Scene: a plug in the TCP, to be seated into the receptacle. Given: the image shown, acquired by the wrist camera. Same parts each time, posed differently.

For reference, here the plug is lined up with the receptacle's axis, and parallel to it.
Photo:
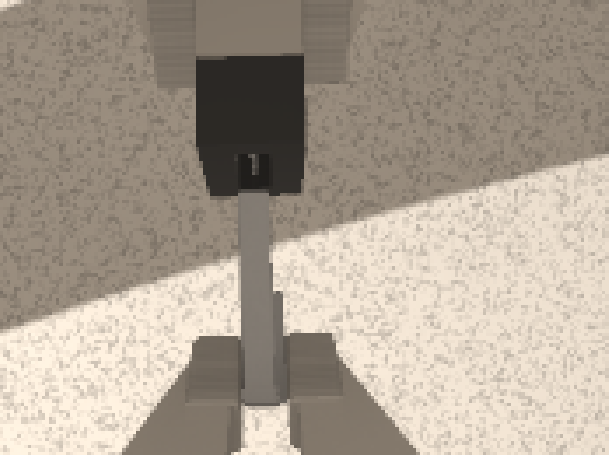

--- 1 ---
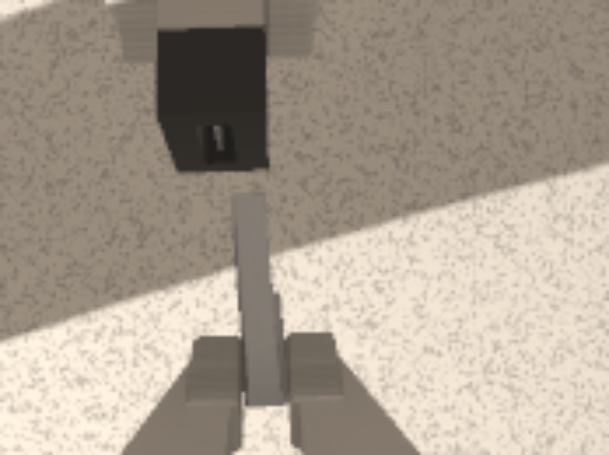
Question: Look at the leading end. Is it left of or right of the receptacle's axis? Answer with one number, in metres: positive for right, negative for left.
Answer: 0.004
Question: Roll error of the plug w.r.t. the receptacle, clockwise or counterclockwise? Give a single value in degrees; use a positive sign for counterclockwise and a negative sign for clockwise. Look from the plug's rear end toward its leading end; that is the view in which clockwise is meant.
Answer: -3
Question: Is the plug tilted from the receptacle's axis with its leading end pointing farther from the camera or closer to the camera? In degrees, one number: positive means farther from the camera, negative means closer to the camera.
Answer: -3
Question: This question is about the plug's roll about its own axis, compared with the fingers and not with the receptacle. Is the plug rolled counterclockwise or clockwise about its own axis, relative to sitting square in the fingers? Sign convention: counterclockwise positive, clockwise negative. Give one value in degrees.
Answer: -3
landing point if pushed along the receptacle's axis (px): (245, 144)

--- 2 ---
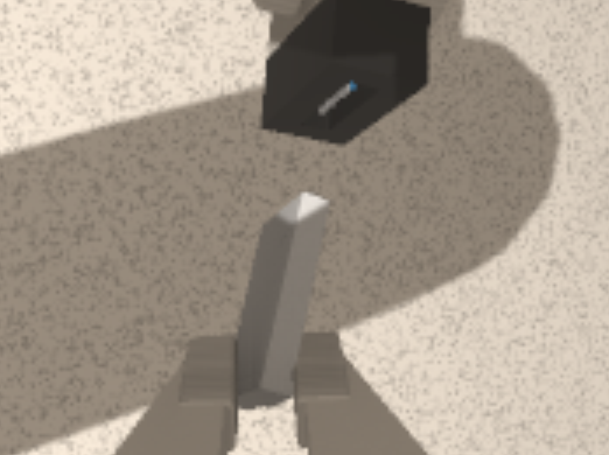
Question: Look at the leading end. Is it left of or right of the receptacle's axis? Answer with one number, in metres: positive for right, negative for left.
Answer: -0.006
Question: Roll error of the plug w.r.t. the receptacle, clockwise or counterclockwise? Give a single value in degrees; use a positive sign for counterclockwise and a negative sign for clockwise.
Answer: 1
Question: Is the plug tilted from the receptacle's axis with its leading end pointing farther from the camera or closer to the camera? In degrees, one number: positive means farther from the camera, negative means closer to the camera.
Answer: 5
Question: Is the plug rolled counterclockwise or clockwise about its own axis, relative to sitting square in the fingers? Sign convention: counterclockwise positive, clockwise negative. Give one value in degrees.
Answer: -20
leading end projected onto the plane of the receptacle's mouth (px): (302, 114)

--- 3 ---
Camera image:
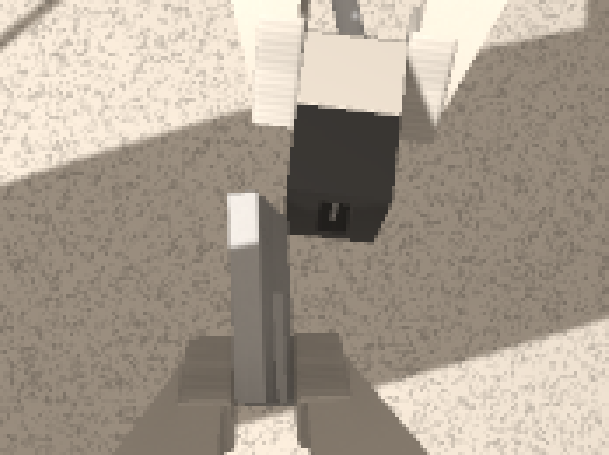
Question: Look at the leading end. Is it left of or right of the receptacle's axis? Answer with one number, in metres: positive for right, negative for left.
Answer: -0.012
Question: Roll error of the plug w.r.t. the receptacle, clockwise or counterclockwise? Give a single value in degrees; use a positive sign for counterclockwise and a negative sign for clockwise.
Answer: 13
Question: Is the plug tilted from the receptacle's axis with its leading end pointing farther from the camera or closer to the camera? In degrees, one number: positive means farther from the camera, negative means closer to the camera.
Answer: 0
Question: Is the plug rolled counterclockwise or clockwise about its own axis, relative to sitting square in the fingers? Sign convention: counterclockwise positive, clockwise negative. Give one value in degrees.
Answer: 13
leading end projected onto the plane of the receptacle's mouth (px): (260, 200)
